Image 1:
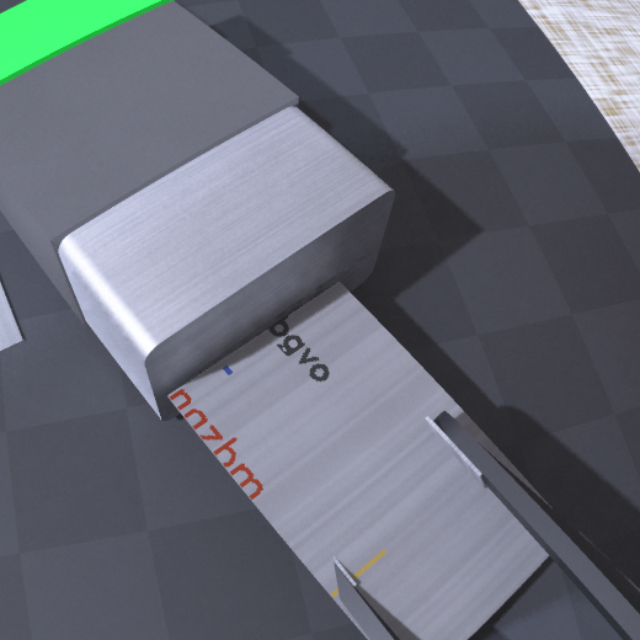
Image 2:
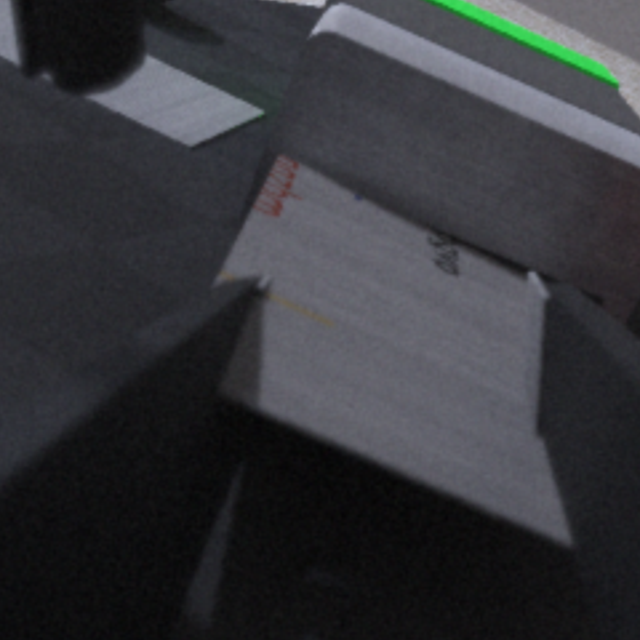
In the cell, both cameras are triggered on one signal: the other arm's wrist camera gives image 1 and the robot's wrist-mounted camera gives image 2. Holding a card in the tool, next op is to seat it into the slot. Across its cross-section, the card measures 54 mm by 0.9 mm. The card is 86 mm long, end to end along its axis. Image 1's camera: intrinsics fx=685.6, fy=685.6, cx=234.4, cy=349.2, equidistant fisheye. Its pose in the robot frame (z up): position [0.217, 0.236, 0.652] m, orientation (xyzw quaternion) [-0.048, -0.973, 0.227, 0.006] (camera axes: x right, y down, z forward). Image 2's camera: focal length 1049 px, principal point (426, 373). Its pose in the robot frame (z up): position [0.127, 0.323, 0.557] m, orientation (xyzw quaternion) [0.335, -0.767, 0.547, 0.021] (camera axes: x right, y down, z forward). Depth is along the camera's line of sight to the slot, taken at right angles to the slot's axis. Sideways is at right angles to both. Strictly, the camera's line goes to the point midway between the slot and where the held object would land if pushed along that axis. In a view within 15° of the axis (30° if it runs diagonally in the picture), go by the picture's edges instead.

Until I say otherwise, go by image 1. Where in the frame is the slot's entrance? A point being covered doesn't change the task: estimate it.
(287, 310)

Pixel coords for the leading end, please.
(258, 335)

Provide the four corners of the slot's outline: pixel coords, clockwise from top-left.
(200, 369), (364, 254), (363, 258), (201, 372)

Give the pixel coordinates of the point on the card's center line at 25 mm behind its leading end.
(325, 410)

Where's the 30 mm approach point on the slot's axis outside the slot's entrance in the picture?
(367, 397)

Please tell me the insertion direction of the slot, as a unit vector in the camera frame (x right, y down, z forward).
[-0.61, -0.70, 0.35]

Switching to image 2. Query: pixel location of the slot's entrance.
(469, 247)

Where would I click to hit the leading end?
(418, 224)

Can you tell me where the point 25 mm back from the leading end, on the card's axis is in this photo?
(416, 273)

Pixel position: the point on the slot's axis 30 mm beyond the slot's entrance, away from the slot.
(476, 311)

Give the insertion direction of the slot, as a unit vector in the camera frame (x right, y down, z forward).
[0.00, -0.44, 0.90]

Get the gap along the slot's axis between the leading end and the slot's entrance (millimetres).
1.3

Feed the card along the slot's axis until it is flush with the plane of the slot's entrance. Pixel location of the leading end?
(418, 222)

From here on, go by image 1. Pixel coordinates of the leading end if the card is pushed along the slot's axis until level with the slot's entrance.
(254, 331)

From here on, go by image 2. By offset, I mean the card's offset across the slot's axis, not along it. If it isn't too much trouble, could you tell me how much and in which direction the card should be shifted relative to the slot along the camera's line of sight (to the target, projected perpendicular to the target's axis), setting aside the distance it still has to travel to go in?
5.3 mm away from the camera

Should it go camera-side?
No.

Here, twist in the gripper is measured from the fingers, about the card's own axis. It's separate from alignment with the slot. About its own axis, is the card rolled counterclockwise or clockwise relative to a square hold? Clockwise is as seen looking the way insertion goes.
clockwise

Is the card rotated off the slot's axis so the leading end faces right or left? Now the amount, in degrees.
0°

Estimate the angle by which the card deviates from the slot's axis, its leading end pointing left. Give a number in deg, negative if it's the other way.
0

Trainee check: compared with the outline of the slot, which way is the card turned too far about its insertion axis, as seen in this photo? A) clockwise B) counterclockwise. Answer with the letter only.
A

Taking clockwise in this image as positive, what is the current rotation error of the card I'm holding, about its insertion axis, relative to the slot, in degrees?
+4°

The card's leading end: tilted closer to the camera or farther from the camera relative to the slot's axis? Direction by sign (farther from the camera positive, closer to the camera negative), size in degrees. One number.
0

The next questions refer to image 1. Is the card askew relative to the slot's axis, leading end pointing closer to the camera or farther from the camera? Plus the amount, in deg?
0°

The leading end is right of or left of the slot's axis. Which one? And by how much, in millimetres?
9.5 mm left

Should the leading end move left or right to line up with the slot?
right
